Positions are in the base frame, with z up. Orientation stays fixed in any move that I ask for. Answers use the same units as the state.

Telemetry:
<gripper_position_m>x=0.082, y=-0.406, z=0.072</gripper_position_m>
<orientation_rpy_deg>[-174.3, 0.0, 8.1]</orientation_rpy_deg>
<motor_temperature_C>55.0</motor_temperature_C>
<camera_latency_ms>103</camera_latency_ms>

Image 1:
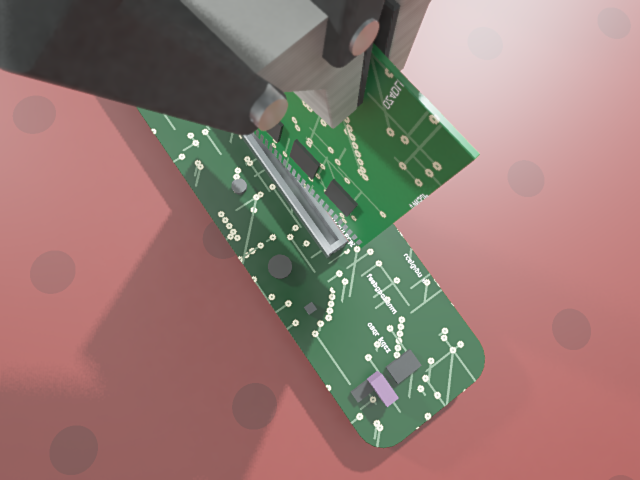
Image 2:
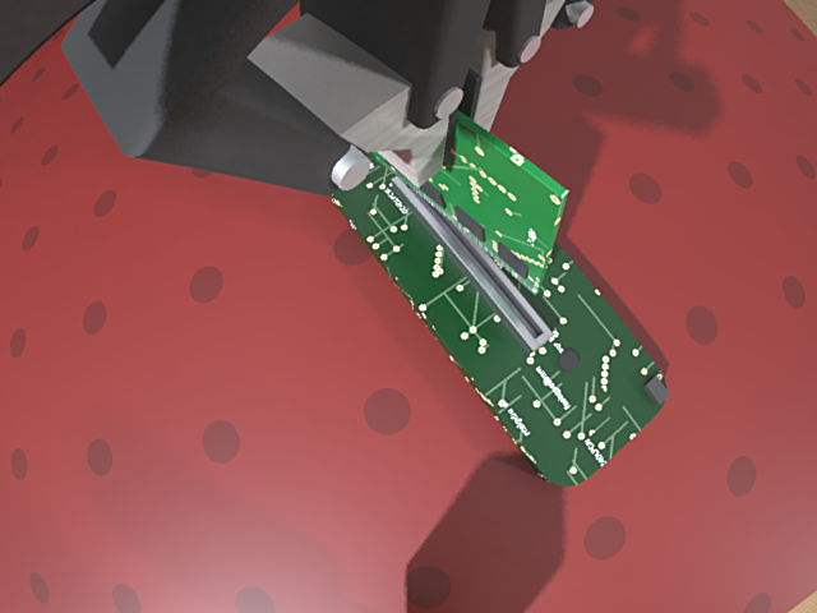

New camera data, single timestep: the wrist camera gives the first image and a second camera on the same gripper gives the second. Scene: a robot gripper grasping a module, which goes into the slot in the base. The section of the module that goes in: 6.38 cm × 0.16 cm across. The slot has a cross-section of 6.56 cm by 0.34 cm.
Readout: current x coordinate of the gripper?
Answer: 0.082 m
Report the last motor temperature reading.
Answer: 55.0 C
